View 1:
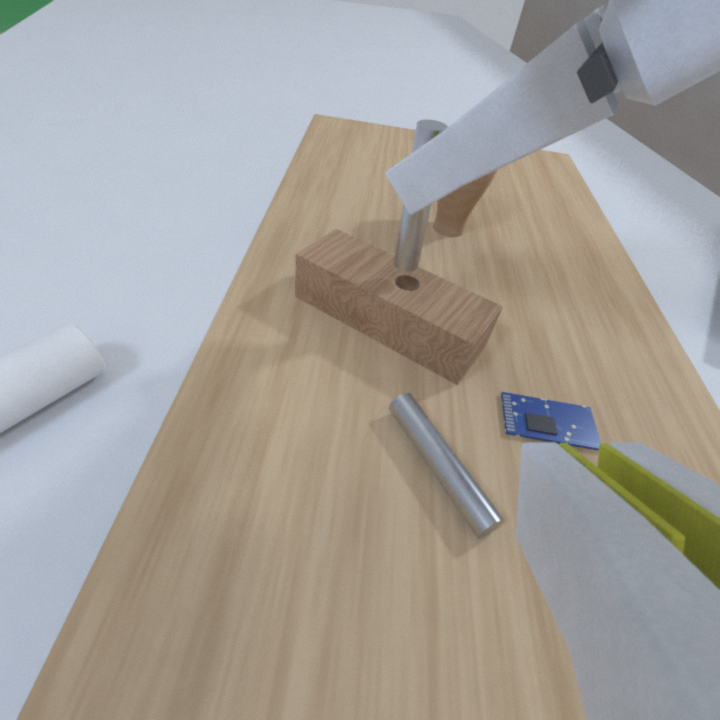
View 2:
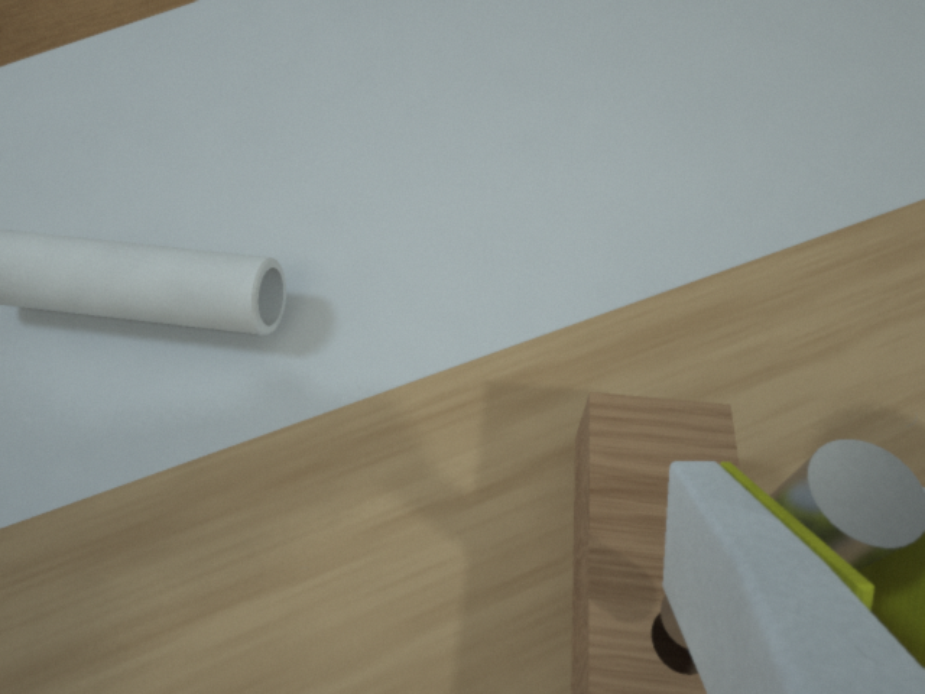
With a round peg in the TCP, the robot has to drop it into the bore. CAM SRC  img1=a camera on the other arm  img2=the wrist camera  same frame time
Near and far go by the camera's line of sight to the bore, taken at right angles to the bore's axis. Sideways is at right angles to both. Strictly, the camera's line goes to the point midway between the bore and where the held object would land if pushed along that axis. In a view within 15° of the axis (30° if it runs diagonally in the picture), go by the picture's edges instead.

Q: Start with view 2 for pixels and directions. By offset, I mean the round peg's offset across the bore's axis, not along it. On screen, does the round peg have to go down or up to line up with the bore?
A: Down
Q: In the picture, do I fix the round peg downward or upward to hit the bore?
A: Fix it downward in the picture.
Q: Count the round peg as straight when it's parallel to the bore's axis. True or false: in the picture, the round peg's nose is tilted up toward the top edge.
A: False
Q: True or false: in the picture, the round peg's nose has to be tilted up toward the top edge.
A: True
